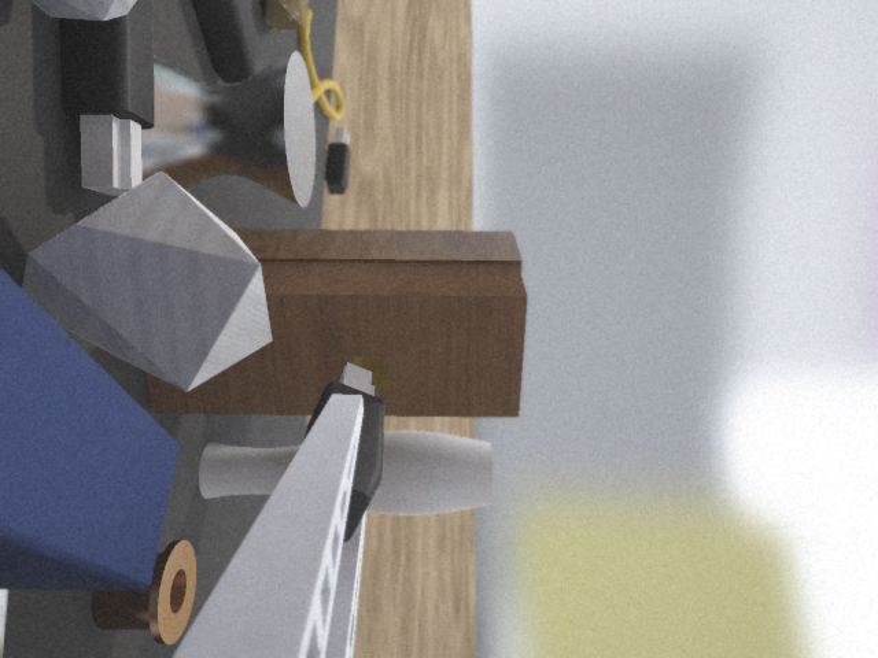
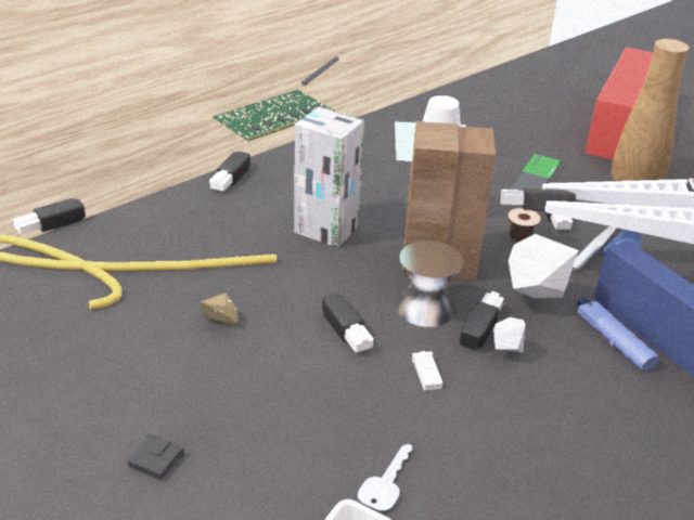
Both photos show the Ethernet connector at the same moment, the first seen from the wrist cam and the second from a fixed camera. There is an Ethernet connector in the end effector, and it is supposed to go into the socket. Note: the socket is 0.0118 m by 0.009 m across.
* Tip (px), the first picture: (350, 386)
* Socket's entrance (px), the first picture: (367, 376)
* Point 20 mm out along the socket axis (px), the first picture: (358, 418)
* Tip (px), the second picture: (500, 198)
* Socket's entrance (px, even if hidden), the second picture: (485, 190)
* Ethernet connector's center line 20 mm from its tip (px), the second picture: (530, 199)
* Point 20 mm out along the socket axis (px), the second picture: (515, 192)
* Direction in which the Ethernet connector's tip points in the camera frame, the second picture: [-0.99, -0.06, 0.12]
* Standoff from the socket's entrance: 10.4 mm
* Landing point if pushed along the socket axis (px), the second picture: (485, 196)
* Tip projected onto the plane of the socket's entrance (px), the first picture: (355, 365)
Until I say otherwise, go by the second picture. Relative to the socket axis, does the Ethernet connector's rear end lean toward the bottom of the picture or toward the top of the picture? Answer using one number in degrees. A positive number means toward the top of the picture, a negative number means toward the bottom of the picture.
1
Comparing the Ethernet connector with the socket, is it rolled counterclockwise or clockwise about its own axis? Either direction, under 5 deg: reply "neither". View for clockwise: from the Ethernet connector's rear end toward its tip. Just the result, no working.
Clockwise
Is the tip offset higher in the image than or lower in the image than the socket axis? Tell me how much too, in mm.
Lower, 4.2 mm
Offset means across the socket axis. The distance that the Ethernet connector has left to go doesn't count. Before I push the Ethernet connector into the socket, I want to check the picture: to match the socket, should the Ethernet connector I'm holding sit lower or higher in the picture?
higher
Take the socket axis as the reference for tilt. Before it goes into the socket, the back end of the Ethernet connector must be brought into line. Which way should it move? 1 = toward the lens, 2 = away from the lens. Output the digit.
2
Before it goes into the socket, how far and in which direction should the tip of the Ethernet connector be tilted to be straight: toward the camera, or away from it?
4° toward the camera
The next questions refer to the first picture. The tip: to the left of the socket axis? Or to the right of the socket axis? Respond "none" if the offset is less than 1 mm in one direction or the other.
Left
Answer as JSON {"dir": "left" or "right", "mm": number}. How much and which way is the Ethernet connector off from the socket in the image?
{"dir": "left", "mm": 3.6}
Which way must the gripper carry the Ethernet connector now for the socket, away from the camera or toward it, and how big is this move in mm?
Away from the camera, 2.4 mm.
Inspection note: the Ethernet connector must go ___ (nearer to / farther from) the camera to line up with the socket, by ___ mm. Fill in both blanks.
Farther from, 2.4 mm
